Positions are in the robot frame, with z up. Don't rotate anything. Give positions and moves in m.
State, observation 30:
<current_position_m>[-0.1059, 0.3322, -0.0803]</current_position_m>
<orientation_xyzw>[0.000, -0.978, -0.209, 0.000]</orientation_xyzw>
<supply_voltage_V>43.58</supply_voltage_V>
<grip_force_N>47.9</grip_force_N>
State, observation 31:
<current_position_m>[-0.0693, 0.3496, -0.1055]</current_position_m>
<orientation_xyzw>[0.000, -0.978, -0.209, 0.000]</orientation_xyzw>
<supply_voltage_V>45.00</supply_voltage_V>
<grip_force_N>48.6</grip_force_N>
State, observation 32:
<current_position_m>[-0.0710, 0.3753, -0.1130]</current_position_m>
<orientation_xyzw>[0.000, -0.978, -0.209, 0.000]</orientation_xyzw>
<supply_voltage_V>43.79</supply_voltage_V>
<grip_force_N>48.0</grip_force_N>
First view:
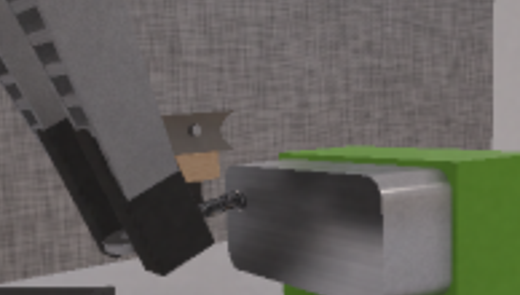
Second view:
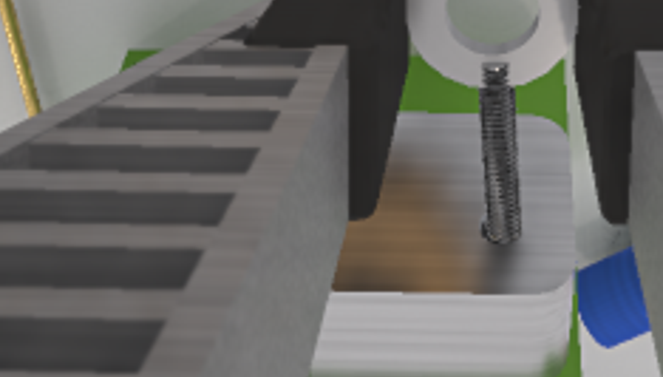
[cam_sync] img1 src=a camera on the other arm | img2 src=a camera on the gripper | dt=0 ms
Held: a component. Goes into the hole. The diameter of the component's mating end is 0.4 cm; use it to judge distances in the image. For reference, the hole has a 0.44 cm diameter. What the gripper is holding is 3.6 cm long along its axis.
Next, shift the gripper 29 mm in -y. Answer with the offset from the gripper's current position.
[0.0000, -0.0290, 0.0000]
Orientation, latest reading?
[0.000, -0.978, -0.209, 0.000]
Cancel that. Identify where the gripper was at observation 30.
[-0.1059, 0.3322, -0.0803]
